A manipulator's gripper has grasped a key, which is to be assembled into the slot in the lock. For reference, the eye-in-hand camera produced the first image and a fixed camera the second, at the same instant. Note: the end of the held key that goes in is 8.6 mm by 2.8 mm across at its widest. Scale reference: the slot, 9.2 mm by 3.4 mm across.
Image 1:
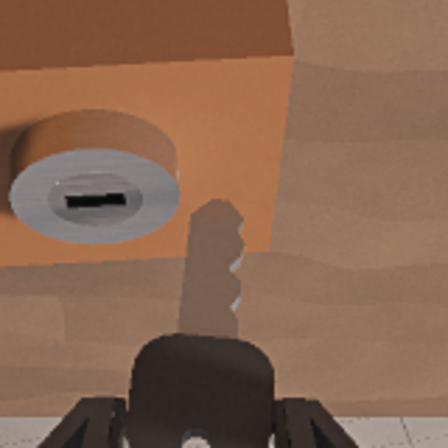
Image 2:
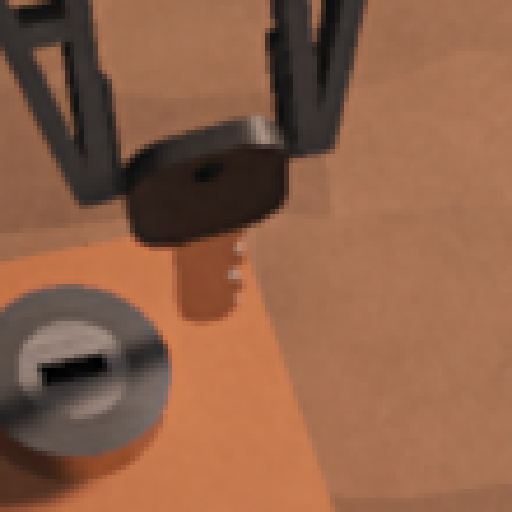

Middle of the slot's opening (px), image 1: [95, 200]
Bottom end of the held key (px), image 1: [220, 204]
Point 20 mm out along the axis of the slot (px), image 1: [98, 317]
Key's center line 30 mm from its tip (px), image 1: [202, 388]
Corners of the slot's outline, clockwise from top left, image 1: [64, 196], [124, 192], [126, 204], [67, 208]
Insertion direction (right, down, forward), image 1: [-0.06, -0.92, 0.39]
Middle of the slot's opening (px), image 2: [73, 369]
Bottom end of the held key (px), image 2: [210, 313]
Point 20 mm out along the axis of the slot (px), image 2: [87, 289]
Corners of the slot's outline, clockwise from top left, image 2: [36, 365], [103, 351], [110, 373], [42, 387]
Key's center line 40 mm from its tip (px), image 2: [204, 152]
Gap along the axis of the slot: 4 mm
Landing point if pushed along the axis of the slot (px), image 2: [207, 326]
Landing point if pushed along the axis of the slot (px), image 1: [219, 184]

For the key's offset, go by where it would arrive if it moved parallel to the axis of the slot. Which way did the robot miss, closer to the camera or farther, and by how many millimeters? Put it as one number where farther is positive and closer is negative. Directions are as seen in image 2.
+10 mm

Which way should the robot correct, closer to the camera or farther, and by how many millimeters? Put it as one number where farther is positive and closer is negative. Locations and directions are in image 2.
-10 mm

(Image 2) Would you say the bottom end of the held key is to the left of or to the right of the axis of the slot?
Right

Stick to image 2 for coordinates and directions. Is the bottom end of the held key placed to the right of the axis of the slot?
Yes

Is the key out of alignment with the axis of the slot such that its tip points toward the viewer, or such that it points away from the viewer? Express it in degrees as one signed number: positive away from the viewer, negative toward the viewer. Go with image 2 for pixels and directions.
4

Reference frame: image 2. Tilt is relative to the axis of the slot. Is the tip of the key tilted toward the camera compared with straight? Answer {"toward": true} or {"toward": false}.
{"toward": false}

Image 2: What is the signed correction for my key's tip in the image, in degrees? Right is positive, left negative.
-8°

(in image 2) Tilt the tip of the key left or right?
Left

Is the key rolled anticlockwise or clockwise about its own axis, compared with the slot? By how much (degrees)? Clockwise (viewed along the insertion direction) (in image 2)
Clockwise, 1°

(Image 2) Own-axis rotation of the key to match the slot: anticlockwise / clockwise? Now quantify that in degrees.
Anticlockwise, 1°
